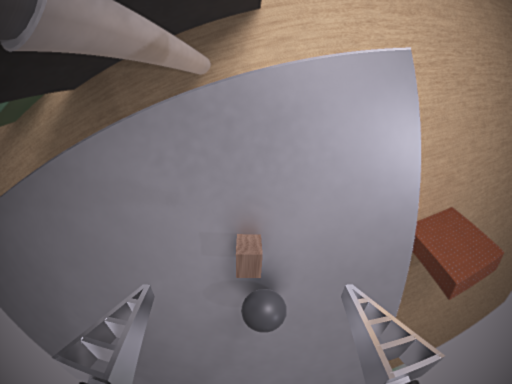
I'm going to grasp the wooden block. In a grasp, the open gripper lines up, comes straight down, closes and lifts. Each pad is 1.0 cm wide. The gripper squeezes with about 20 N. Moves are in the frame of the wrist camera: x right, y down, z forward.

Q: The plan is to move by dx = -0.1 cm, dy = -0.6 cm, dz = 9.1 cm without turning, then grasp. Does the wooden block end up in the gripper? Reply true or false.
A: true

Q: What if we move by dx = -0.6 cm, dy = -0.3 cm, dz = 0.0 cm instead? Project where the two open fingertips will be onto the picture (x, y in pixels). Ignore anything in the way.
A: (142, 284) and (333, 286)

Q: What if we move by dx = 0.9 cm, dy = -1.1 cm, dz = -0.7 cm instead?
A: (160, 280) and (364, 276)

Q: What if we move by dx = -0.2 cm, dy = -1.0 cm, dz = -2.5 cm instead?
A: (126, 290) and (358, 292)

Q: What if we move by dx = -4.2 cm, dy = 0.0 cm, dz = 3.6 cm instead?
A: (123, 266) and (268, 273)

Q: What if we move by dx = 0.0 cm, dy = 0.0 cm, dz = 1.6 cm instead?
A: (162, 281) and (334, 280)

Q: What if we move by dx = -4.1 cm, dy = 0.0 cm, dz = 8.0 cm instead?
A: (148, 253) and (266, 257)

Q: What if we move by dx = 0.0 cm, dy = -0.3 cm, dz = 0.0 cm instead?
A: (151, 286) and (343, 286)

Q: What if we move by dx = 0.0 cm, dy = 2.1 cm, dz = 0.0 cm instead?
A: (157, 321) and (339, 321)
